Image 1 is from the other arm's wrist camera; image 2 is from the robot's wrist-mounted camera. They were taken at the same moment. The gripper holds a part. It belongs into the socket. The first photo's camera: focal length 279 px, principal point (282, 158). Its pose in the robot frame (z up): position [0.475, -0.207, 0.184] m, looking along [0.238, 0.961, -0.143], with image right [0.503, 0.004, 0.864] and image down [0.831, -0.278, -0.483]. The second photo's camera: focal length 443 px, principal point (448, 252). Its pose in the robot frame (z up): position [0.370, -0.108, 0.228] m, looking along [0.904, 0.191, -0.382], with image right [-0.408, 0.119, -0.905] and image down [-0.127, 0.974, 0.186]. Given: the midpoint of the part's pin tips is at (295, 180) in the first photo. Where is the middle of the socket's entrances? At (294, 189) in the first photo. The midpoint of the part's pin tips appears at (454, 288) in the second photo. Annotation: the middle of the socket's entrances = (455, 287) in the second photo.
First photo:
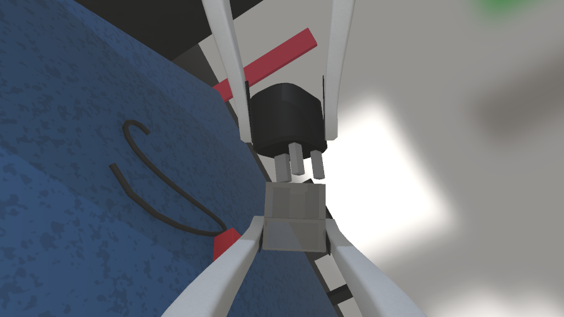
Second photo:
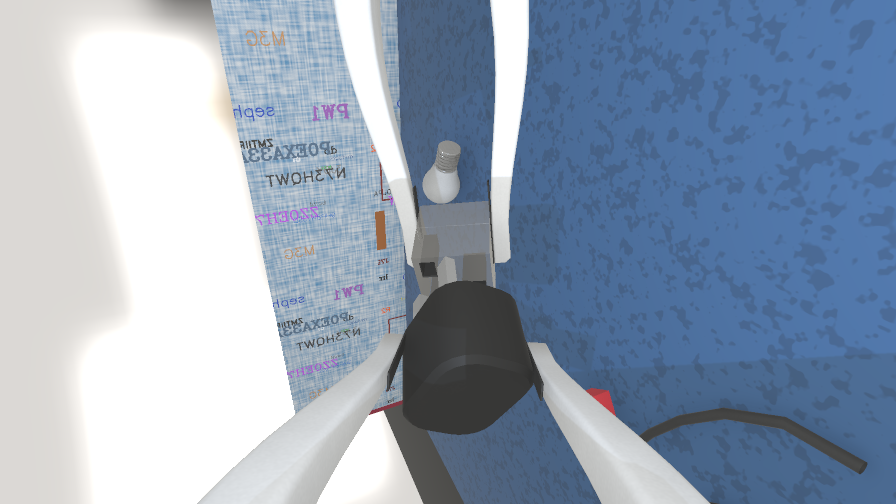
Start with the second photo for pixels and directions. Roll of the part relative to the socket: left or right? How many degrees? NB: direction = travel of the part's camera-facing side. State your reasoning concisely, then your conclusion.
Across its leading end, its midline runs from (428, 280) to (479, 295)
Matched to the socket, that would run from (425, 292) to (483, 283)
So it's rolled about 36° right
Final answer: Right, 36°

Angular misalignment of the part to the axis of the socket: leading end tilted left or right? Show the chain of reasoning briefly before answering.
Leading end at (454, 288)
30 mm back along its center line: (461, 351)
If it were straight, that would be at (449, 353)
The difference has a component of 11.5 px right
At about 2.9 px/mm, that's 11.5 / 2.9 = 4.0 mm
Its rear end leans asin(4.0 / 30) = 8° that way, so its leading end points left
Final answer: Left

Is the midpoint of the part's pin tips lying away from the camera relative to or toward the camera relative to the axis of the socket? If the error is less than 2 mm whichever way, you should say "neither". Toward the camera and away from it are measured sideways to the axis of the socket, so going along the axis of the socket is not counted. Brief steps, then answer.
The second photo: leading end at (454, 288), socket at (455, 287)
The first photo: leading end at (295, 180), socket at (294, 189)
Let g be the gap along the axis, d the offset away from the second photo's camera, and s the offset to the right in the second photo
s ≈ -0.6 mm
In the second photo it looks 0.4 mm out along the axis: 0.75 g + 0.66 d = 0.4
In the first photo it looks 4.9 mm out along the axis: 0.98 g - 0.17 d - 0.03 s = 4.9
Solving: g = 4.2 mm, d = -4.2 mm
Final answer: Toward

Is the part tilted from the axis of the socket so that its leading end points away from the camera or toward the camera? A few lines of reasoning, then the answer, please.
If it were straight, the part would be seen about 49° from end-on
It's seen about 47° from end-on
Its rear end leans 49 - 47 = 2° toward the camera, so its leading end points away from the camera
Final answer: Away
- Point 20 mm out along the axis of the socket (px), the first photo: (295, 155)
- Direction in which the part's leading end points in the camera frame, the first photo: [0.10, 0.96, -0.26]
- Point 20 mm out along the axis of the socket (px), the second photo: (453, 327)
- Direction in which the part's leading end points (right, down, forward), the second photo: [-0.07, -0.67, 0.74]
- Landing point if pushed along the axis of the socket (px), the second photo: (454, 280)
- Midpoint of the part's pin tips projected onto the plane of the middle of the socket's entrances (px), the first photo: (294, 187)

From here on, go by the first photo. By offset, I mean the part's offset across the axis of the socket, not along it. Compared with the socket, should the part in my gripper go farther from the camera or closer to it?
It should go farther from the camera.

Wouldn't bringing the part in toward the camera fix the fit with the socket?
No
